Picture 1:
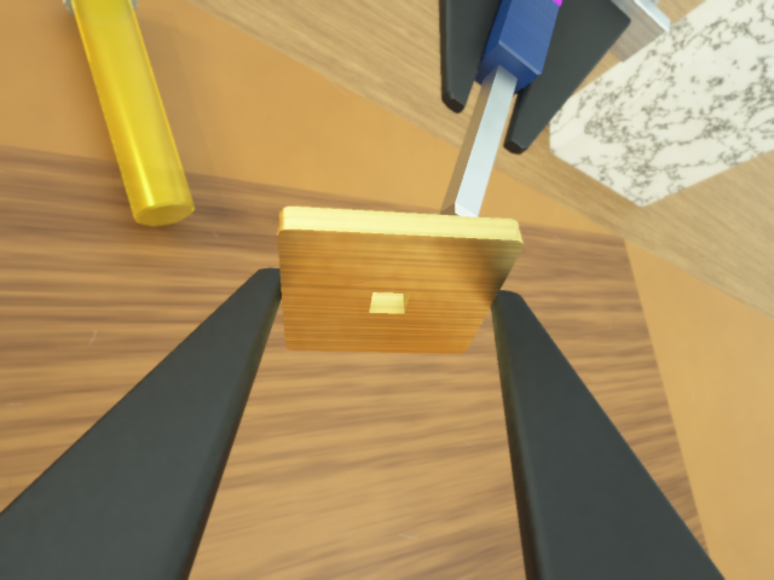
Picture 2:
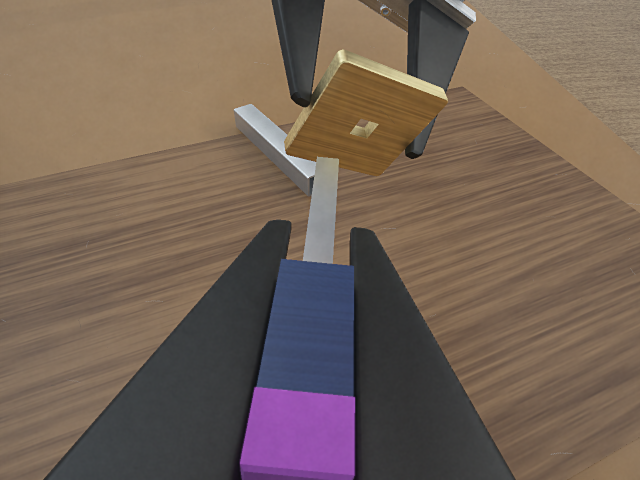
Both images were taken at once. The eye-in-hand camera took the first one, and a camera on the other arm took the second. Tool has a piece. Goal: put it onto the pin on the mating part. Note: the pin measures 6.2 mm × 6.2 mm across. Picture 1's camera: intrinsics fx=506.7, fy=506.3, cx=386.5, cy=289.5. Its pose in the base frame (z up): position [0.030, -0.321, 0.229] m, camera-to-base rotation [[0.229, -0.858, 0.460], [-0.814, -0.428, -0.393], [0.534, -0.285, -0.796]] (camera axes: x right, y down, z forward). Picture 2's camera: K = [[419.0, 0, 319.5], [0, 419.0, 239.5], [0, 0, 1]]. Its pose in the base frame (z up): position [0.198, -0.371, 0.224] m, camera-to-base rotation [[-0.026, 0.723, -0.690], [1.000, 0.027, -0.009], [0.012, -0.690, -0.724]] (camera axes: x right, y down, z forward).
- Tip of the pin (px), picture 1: [456, 219]
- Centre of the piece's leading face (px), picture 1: [388, 282]
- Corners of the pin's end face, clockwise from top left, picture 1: [446, 218], [455, 212], [467, 220], [458, 226]
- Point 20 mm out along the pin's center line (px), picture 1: [432, 297]
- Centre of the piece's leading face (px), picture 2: [364, 128]
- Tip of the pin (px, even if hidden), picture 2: [327, 164]
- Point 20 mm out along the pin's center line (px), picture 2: [330, 132]
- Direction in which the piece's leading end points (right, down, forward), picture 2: [0.14, 0.86, -0.49]
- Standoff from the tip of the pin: 22 mm
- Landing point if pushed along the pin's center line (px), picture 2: [365, 165]
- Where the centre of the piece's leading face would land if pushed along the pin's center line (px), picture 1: [420, 192]
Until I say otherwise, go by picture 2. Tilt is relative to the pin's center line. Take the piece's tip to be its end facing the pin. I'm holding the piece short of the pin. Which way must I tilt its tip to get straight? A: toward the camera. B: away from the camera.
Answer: A
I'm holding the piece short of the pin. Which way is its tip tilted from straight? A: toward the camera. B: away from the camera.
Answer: B
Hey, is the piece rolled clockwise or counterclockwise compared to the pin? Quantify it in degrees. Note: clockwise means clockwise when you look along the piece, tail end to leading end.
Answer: Counterclockwise, 22.9°
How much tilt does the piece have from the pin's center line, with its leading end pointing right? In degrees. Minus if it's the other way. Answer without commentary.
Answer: +11.4
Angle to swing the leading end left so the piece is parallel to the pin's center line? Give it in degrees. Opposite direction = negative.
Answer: +11.4
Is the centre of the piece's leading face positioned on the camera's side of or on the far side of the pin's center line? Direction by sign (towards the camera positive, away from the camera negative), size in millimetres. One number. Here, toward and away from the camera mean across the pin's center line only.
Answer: 0
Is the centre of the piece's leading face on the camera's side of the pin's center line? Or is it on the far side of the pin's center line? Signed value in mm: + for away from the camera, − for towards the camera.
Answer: 0
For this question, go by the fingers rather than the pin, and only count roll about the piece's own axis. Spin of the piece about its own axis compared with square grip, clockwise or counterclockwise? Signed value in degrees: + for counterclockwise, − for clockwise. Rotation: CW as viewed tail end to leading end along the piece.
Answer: -4.5
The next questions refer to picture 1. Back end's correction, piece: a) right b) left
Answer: b
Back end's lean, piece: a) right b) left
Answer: a
